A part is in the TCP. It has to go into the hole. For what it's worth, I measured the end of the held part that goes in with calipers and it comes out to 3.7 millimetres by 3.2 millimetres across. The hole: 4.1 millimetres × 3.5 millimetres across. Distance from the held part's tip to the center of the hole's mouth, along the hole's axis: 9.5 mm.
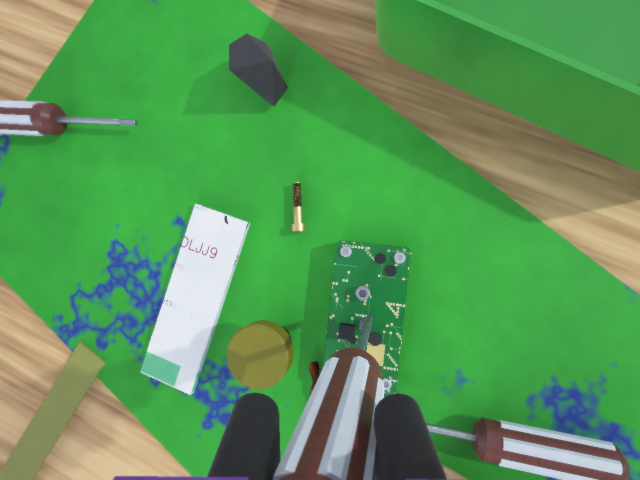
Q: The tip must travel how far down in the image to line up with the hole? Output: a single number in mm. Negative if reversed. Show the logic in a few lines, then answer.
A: Tip at [369, 318], hole at [362, 293]
Gap along the axis ≈ 9.5 mm
Pushed straight in, it lands at [370, 314]
Its miss has a component of 20.8 px down in the image
Scale that way ≈ 2.05 px/mm
Offset = 20.8 / 2.05 = 10.1 mm
Answer: -10.1
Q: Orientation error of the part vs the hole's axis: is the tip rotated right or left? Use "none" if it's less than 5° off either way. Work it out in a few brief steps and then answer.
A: Tip at [369, 318]
50 mm back along its center line: [355, 368]
If it were straight, that would be at [361, 345]
The difference has a component of 6.6 px left
At about 3.0 px/mm, that's 6.6 / 3.0 = 2.2 mm
Its tail end leans asin(2.2 / 50) = 3° that way, so its tip points right
Answer: none
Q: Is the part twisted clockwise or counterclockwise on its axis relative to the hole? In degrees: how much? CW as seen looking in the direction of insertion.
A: Can't tell exactly from this view: probably between 16° clockwise and 16° counterclockwise. I'd look again from closer, or from another side.
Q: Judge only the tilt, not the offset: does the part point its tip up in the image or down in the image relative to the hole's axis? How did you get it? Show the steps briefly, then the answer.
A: Tip at [369, 318]
50 mm back along its center line: [355, 368]
If it were straight, that would be at [361, 345]
The difference has a component of 23.5 px down in the image
At about 3.0 px/mm, that's 23.5 / 3.0 = 7.8 mm
Its tail end leans asin(7.8 / 50) = 9° that way, so its tip points up in the image
Answer: up
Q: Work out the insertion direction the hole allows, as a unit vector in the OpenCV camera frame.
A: [0.18, 0.02, 0.98]
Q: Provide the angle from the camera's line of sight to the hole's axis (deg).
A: 8°
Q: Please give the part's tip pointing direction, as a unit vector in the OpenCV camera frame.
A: [0.22, -0.14, 0.97]
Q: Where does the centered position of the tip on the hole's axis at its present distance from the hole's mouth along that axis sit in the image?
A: [361, 295]
